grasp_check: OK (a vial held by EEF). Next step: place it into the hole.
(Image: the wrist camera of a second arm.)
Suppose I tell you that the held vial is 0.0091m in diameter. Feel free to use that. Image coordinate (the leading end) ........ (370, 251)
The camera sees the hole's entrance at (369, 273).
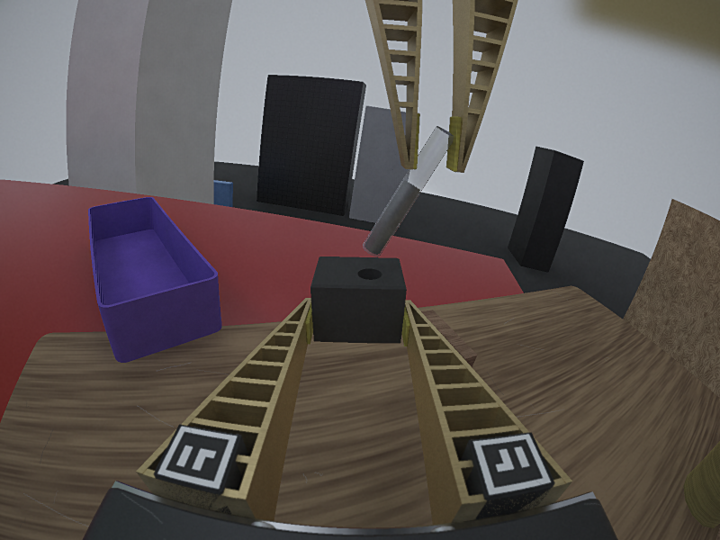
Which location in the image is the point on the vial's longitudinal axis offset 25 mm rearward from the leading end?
(400, 203)
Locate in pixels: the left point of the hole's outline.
(357, 273)
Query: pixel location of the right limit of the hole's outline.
(381, 274)
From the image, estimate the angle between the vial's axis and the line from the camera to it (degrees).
73
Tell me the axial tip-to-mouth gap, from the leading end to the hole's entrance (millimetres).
9
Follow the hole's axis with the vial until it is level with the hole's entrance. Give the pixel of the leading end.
(369, 269)
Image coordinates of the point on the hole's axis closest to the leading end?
(370, 255)
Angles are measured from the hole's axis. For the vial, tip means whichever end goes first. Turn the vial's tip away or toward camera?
away
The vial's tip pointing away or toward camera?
toward
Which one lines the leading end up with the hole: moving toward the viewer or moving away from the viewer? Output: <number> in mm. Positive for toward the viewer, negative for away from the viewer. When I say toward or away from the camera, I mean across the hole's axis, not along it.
5
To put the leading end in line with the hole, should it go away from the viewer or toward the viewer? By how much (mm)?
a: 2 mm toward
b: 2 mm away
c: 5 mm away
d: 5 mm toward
d
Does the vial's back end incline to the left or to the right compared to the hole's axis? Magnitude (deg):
28 degrees right
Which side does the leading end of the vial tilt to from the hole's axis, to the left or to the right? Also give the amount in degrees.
28 degrees left
